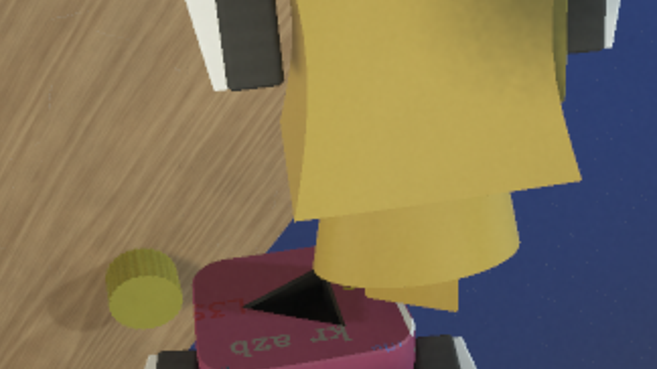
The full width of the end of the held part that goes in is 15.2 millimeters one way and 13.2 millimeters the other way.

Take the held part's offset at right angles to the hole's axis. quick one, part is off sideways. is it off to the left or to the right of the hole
to the right
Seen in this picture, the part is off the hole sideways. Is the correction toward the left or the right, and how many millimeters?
Toward the left, 19.0 mm
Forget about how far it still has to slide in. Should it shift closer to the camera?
No
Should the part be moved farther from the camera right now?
Yes
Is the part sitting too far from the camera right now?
No
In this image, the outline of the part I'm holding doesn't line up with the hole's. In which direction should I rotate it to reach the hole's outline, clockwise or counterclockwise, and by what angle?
Counterclockwise, 5°.
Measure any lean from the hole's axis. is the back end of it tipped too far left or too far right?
left
